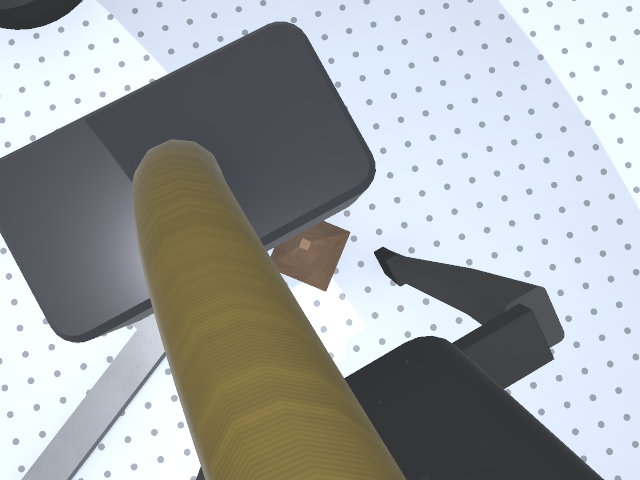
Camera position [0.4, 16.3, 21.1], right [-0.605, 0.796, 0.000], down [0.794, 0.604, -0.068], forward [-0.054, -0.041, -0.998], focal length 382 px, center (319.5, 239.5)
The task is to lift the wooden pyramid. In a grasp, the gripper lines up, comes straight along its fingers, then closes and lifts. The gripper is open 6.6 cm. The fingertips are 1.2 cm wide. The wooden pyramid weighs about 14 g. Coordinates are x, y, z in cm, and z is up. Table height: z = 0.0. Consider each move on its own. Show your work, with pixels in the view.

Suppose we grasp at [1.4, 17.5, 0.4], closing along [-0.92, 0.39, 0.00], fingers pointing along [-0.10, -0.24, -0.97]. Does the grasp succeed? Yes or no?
Open fingertips: [272, 325] and [379, 263]
Their height above the table: 0.4 cm
Way in: clear.
The fingers overlap it by 0.4 cm from their tips.
They meet a corner or a slope.
That's too steep for friction to hold.
Answer: No

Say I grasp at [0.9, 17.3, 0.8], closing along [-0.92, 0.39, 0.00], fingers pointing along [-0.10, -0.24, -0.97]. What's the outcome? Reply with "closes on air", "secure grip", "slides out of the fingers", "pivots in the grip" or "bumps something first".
Open fingertips: [272, 315] and [381, 253]
Their height above the table: 0.8 cm
Way in: clear.
The fingers overlap it by 0.7 cm from their tips.
They meet a corner or a slope.
That's too steep for friction to hold.
Answer: slides out of the fingers

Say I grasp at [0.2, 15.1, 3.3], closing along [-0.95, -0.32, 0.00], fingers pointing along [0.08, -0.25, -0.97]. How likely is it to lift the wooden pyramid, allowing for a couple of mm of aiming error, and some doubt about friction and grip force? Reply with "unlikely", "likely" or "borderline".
Open fingertips: [278, 314] and [324, 180]
Their height above the table: 3.3 cm
Way in: clear.
The fingers overlap it by 1.8 cm from their tips.
Width at the pads: 1.4 cm
Once gripped, the pads press on it about 20° from head-on.
Weight: about 14 g
Center of mass: [307, 248]
The pads can hold that.
Answer: likely

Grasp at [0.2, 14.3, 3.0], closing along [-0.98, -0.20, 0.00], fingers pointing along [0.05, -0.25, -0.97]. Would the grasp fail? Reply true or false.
Open fingertips: [256, 299] and [317, 173]
Their height above the table: 3.0 cm
Way in: clear.
The fingers overlap it by 2.2 cm from their tips.
Width at the pads: 1.6 cm
Once gripped, the pads press on it about 20° from head-on.
Weight: about 14 g
Center of mass: [307, 248]
The pads can hold that.
Answer: false
